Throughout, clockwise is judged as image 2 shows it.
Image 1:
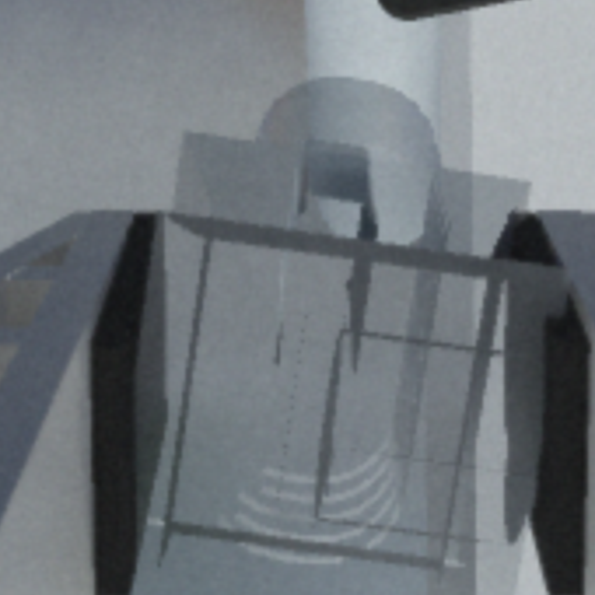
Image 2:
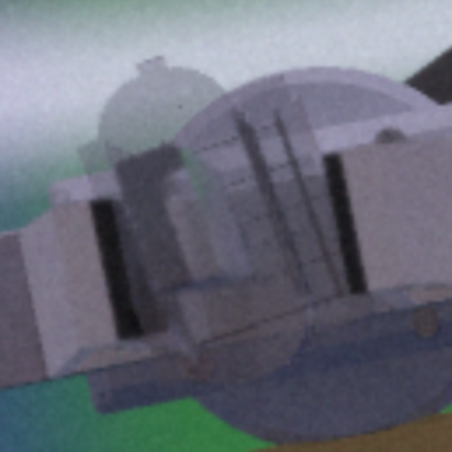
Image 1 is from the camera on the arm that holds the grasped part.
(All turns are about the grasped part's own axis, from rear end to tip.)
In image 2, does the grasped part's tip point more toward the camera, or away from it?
toward
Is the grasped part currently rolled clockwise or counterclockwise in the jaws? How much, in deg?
8 deg counterclockwise
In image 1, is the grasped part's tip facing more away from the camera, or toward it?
away
